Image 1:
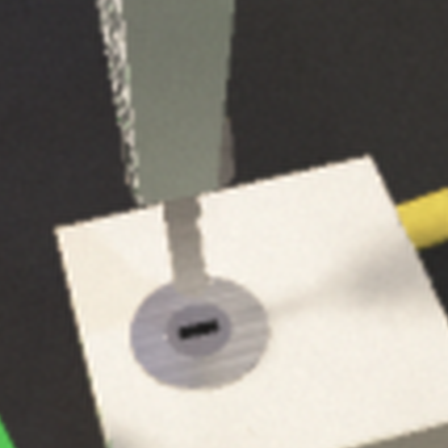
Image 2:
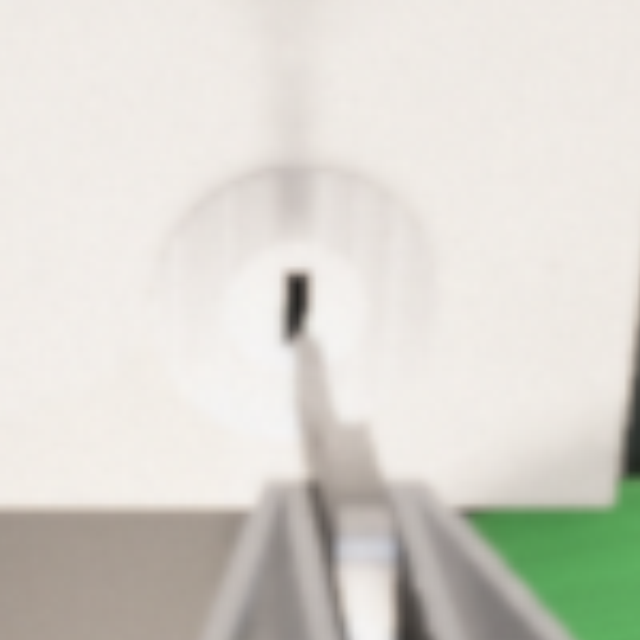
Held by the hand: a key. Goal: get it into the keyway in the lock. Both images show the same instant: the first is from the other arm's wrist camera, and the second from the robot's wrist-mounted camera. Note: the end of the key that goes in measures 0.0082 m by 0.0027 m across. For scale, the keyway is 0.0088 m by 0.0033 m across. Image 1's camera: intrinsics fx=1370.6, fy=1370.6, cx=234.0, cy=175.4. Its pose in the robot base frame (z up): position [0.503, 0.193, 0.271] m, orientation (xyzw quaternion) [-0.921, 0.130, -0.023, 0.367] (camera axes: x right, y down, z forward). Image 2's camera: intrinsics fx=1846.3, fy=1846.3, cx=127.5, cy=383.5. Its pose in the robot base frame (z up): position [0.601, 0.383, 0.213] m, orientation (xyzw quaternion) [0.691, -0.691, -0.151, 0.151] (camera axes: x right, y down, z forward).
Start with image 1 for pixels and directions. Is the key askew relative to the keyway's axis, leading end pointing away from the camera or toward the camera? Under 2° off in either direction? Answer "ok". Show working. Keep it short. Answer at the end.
Leading end at x=194, y=292
20 mm back along its center line: x=187, y=227
If it were straight, that would be at x=187, y=228
The difference has a component of 0.5 px away from the camera
At about 3.88 px/mm, that's 0.5 / 3.88 = 0.1 mm
Its tail end leans asin(0.1 / 20) = 0° that way
So: ok
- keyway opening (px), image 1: x=198, y=329
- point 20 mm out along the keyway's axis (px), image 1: x=191, y=270
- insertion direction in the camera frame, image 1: [0.05, 0.68, 0.73]
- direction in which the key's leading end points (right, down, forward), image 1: [0.05, 0.69, 0.73]
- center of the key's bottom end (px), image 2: x=305, y=356
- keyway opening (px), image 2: x=296, y=308
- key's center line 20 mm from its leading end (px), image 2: x=323, y=450
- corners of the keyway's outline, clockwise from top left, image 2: x=281, y=268, x=314, y=268, x=310, y=347, x=278, y=347
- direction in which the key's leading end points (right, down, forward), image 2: [0.01, -0.42, 0.91]
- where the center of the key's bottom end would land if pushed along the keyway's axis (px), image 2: x=294, y=307
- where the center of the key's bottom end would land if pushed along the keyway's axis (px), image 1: x=199, y=329
